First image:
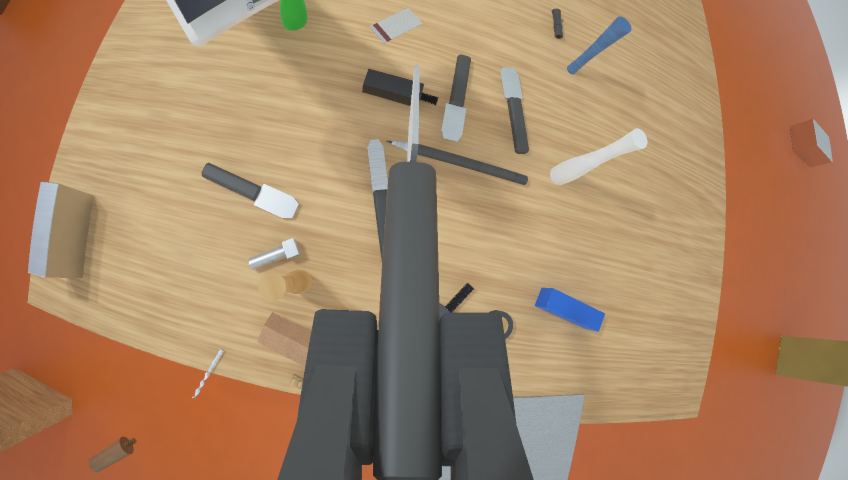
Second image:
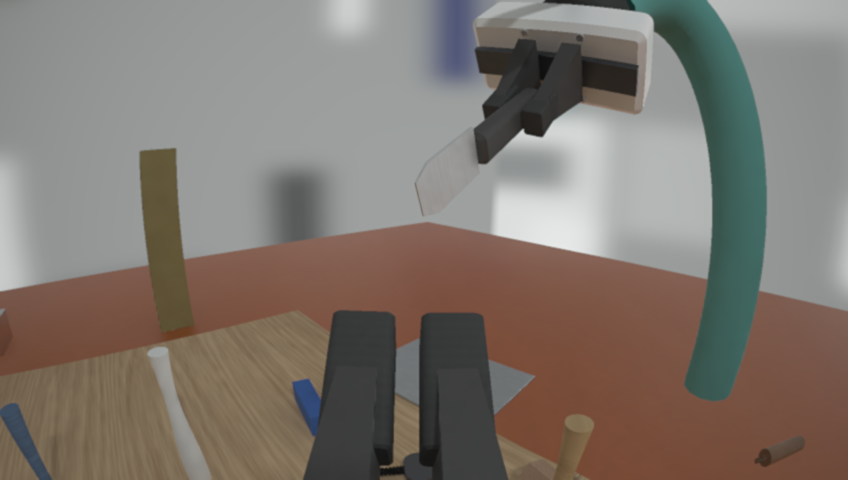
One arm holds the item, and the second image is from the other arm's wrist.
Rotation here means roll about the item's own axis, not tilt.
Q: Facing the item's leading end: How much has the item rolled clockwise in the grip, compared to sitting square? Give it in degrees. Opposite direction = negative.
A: -3
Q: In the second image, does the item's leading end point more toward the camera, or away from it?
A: toward
